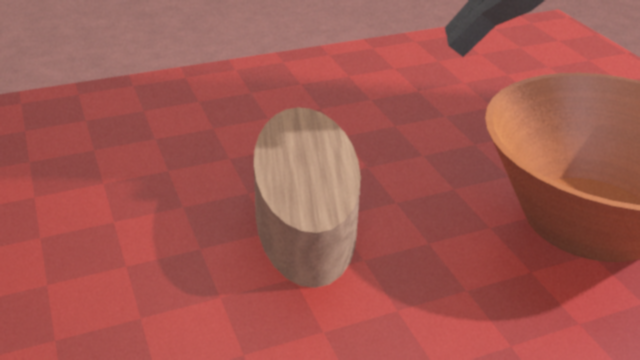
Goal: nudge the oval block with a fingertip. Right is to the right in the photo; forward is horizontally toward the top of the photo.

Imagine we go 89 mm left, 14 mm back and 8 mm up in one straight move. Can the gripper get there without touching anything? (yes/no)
yes
